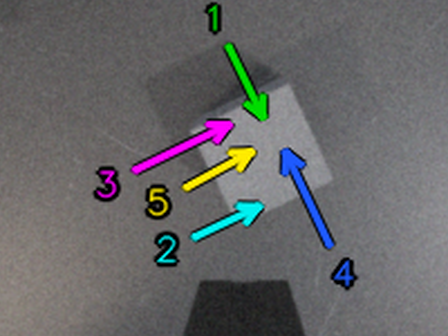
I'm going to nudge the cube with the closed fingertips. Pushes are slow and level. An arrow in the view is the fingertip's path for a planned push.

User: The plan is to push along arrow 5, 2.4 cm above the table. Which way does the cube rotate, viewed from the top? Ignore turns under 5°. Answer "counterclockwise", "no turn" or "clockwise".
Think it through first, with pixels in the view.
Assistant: The push goes from (186, 187) to (251, 152).
In the view, it goes mostly right.
The center of mass is at (261, 146).
The push's line passes through the center of mass.
Pushing right, through the center of mass, slides it with almost no turn.
Answer: no turn
